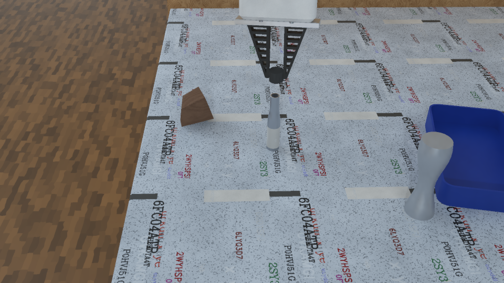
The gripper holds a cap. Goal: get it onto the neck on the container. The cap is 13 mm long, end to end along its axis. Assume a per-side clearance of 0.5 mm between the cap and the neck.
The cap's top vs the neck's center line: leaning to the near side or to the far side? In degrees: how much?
2 degrees to the near side
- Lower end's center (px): (276,80)
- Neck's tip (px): (274,95)
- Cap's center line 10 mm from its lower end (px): (276,72)
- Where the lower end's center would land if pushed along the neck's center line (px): (275,95)
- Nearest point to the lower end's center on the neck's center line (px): (275,80)
